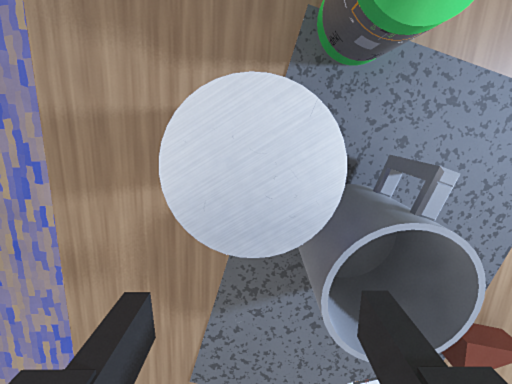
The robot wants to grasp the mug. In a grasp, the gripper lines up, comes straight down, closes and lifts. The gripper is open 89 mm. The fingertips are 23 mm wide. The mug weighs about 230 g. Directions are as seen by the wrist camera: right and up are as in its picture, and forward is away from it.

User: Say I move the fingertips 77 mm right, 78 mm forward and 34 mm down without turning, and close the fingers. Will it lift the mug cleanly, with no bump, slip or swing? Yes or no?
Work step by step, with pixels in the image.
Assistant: Open fingertips: (300, 312) and (422, 311)
Their height above the table: 43 mm
Way in: clear.
The fingers overlap it by 44 mm from their tips.
They meet a corner or a slope.
That's too steep for friction to hold.
Answer: No

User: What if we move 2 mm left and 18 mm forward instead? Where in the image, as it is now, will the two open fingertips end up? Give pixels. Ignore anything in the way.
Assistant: (162, 298) and (340, 297)

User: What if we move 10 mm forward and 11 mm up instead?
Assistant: (161, 281) and (350, 280)
